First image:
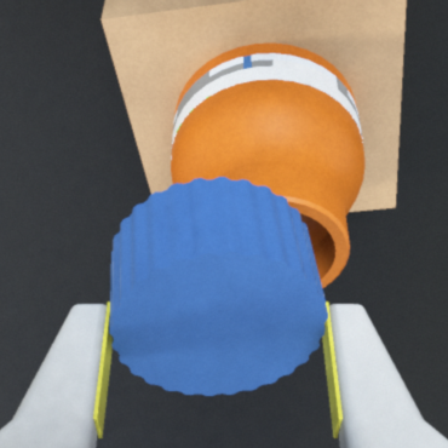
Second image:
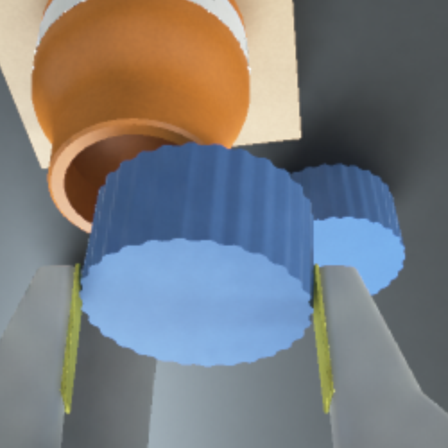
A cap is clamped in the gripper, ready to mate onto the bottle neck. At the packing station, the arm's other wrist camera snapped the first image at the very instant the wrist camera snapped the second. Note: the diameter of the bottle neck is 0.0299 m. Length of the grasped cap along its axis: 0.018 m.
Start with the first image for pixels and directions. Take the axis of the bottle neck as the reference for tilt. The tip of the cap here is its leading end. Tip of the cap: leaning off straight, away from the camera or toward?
Away

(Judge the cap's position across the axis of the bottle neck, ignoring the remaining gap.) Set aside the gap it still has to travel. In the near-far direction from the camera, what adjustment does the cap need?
Move it farther from the camera.

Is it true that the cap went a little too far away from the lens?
No

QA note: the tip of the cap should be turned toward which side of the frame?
Right

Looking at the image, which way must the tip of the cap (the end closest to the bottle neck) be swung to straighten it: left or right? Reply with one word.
right

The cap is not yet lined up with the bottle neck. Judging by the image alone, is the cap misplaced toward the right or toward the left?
Toward the left

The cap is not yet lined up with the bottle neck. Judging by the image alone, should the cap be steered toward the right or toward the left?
Toward the right

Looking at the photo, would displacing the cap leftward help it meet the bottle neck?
No
